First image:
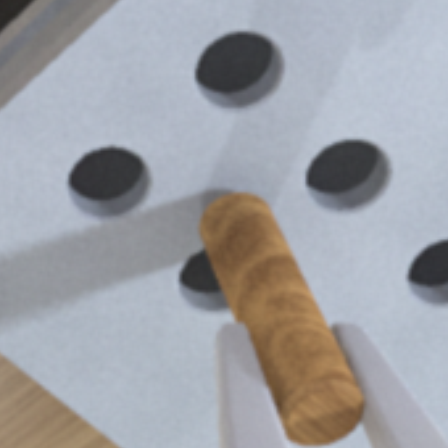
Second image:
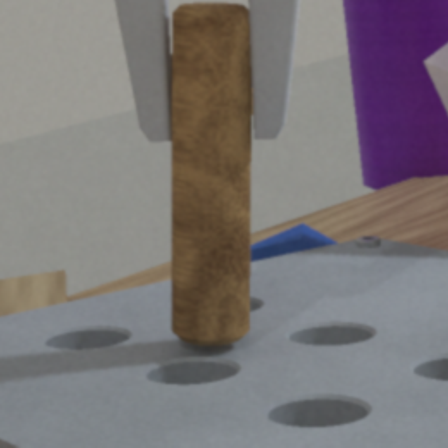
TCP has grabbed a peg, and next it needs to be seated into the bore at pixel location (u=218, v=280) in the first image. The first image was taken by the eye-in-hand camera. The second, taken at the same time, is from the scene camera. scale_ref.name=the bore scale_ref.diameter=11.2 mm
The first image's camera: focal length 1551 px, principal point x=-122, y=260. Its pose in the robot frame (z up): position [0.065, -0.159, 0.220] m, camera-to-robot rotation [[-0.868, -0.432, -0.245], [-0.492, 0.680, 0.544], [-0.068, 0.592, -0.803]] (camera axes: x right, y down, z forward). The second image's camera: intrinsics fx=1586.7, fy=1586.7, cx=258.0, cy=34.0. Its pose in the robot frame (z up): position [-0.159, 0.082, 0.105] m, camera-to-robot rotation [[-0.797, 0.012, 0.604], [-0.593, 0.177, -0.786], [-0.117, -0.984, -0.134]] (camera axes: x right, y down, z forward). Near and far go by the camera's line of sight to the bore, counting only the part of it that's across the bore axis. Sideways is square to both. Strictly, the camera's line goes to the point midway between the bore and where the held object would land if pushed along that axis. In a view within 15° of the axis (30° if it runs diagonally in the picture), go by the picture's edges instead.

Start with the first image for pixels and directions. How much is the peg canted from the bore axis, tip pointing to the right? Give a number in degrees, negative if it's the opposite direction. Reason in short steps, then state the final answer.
Tip at x=233, y=219
30 mm back along its center line: x=292, y=350
If it were straight, that would be at x=281, y=344
The difference has a component of 9.1 px to the right
At about 8.33 px/mm, that's 9.1 / 8.33 = 1.1 mm
Its rear end leans asin(1.1 / 30) = 2° that way, so its tip points to the left
Answer: -2

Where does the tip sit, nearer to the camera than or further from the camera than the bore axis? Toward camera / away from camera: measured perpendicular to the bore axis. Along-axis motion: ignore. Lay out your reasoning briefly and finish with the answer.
The first image: tip at x=233, y=219, bore at x=218, y=280
The second image: tip at x=210, y=336, bore at x=191, y=370
Let g be the gap along the axis, d the offset away from the first image's camera, and s the offset to the right in the first image
s ≈ 4.9 mm
In the first image it looks -7.3 mm out along the axis: 0.57 g + 0.82 d - 0.02 s = -7.3
In the second image it looks 4.2 mm out along the axis: 0.96 g - 0.27 d + 0.06 s = 4.2
Solving: g = 1.3 mm, d = -9.7 mm
Answer: Nearer

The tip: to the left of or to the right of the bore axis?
Right

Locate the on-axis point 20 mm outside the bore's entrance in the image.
x=245, y=362

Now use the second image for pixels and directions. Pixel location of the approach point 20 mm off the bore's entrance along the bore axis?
x=184, y=210

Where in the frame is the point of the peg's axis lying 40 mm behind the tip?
x=212, y=30

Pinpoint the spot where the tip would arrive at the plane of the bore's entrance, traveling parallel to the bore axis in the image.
x=210, y=346

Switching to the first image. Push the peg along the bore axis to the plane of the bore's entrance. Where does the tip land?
x=232, y=214

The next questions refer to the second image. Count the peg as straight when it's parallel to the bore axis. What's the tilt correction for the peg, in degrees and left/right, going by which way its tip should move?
3° right

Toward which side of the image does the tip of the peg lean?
Left
